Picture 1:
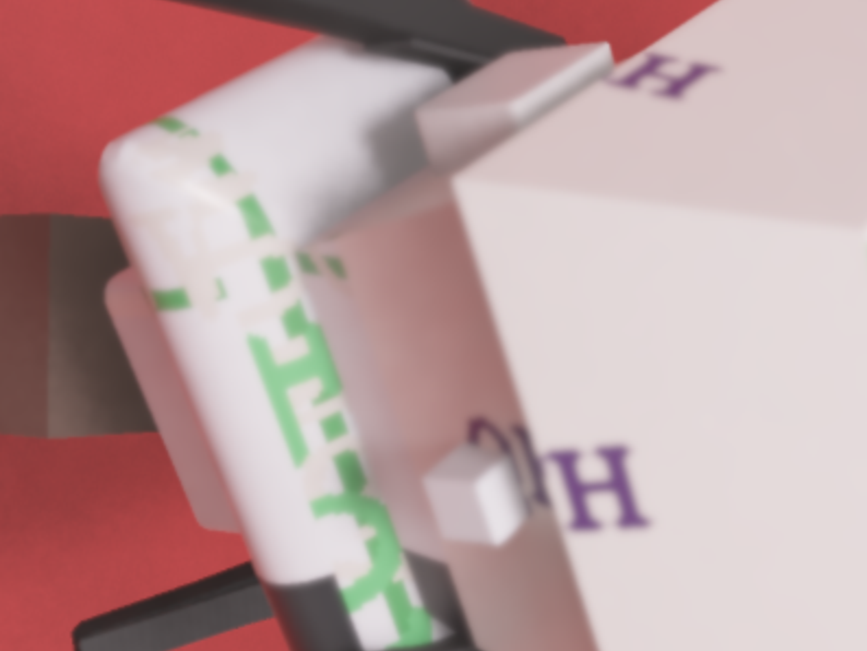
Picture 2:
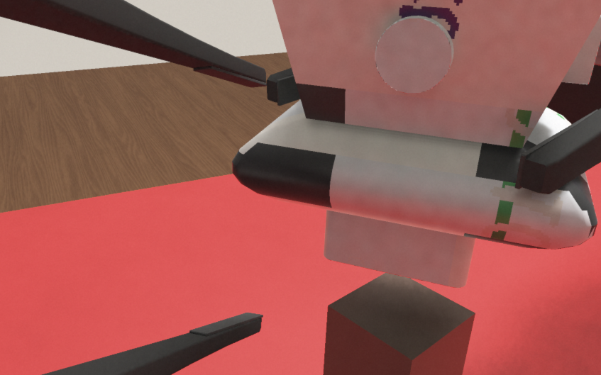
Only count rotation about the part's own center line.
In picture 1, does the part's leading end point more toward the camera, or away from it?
away
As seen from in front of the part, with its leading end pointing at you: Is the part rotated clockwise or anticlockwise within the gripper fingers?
clockwise
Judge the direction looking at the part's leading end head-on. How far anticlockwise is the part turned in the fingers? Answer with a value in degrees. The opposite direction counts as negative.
-27
